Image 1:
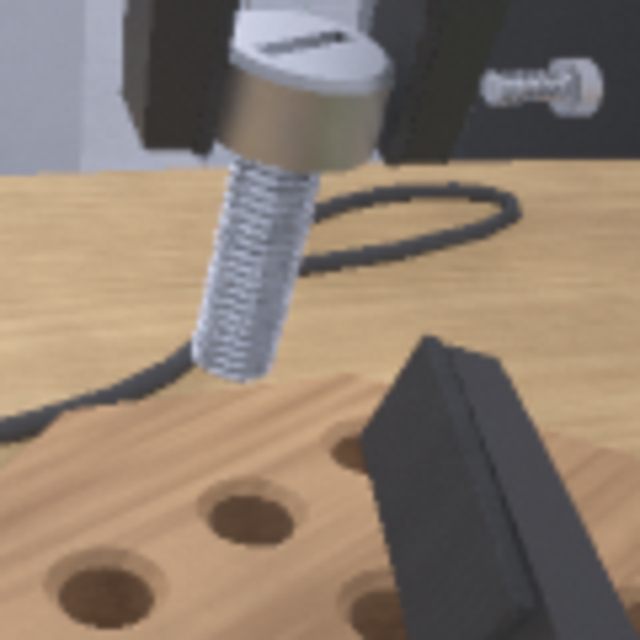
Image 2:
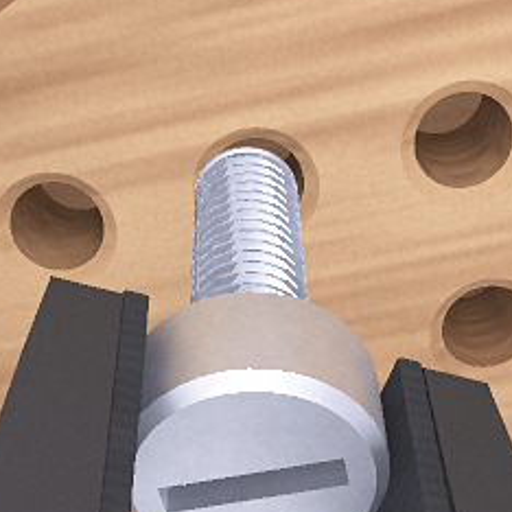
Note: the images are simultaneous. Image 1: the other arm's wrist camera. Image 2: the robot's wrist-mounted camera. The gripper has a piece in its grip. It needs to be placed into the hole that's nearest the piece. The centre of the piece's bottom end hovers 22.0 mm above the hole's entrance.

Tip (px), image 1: (232,358)
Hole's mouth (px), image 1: (253,510)
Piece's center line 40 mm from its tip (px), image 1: (291,104)
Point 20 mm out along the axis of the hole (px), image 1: (268,394)
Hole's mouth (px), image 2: (255,190)
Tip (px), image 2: (246,191)
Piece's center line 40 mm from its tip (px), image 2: (251,419)
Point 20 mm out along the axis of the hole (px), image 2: (256,248)
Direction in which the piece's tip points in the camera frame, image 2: [0.00, -0.65, 0.76]
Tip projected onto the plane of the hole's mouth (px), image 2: (246,132)
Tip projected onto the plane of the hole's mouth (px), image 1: (218,484)
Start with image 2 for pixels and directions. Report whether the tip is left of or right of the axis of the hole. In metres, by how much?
Left, 0.0012 m
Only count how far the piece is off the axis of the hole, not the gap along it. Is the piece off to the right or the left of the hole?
It's off to the left.
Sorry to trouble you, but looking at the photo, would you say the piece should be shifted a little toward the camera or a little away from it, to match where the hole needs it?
away
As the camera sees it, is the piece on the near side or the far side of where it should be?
the near side
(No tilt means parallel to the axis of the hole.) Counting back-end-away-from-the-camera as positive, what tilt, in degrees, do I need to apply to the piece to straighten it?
-10 degrees
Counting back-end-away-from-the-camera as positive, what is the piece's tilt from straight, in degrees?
10 degrees
